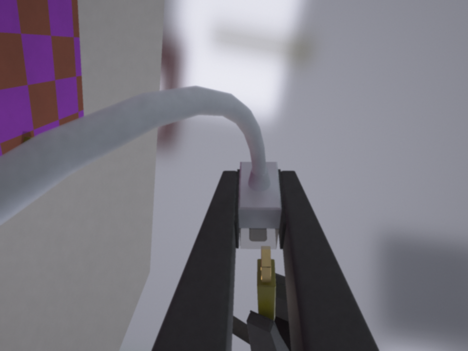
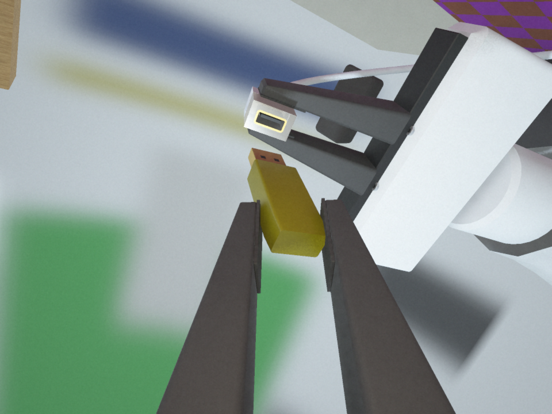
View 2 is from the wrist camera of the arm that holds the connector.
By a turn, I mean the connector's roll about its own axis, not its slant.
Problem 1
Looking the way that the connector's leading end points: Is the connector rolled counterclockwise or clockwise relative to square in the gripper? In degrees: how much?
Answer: 23 degrees clockwise
